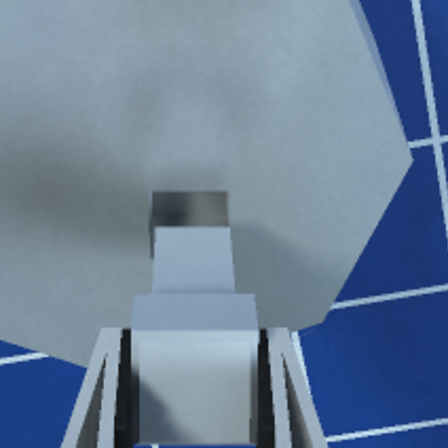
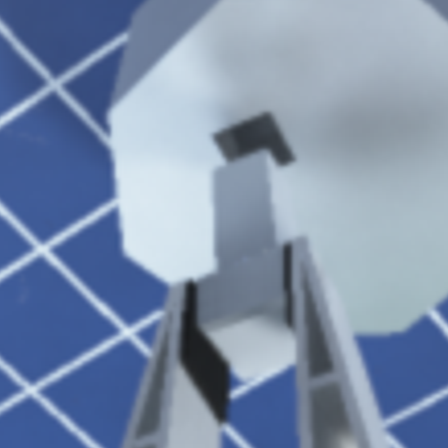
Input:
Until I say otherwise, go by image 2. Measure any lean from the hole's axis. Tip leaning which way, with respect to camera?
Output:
Toward the camera.
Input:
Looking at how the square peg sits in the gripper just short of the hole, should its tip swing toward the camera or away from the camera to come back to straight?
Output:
Its tip should swing 9° away from the camera.
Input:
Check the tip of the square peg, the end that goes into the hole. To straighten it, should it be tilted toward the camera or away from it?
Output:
Away from it
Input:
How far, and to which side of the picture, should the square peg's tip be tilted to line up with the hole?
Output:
4° to the right
